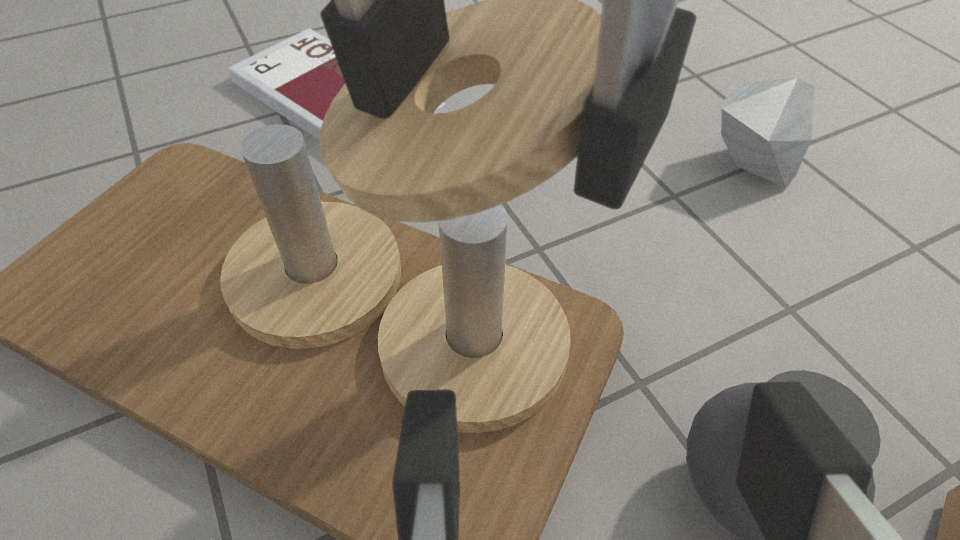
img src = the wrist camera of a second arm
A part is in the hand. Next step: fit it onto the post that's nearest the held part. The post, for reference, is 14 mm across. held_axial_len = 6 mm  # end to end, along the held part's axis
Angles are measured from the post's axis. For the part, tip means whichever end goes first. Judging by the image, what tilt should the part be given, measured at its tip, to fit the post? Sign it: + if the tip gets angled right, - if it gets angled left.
-20°
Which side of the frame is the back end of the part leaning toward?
Left
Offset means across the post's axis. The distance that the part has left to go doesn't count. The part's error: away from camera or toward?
Toward the camera.
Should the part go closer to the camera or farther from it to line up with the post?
Farther
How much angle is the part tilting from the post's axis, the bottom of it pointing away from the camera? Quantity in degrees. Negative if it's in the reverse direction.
-1
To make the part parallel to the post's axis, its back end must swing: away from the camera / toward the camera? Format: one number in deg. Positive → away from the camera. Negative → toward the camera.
-1
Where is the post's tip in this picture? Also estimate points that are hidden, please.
[472, 217]
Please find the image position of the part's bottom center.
[470, 112]
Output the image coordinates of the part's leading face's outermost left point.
[338, 153]
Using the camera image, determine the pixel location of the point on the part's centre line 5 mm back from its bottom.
[459, 87]
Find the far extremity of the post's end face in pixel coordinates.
[472, 193]
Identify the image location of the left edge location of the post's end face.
[438, 218]
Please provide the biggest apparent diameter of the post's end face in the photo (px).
69 px
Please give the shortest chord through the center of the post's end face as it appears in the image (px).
49 px
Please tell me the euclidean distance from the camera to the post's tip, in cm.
12.6 cm
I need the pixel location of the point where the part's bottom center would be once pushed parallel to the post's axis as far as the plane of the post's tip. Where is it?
[471, 228]
